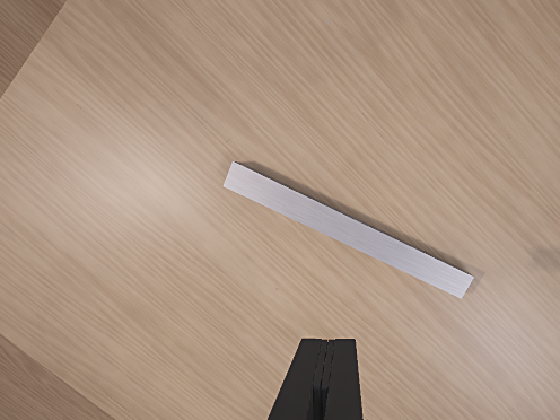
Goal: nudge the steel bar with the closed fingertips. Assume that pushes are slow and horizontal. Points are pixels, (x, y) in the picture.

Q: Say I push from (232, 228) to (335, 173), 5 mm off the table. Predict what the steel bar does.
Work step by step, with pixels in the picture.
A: In the picture, it goes mostly right.
The center of mass is at (351, 231).
The push's line passes above the center of mass.
Pushing right, above the center of mass, turns it clockwise.
Answer: It slides, and turns clockwise by about 30° (seen from above).
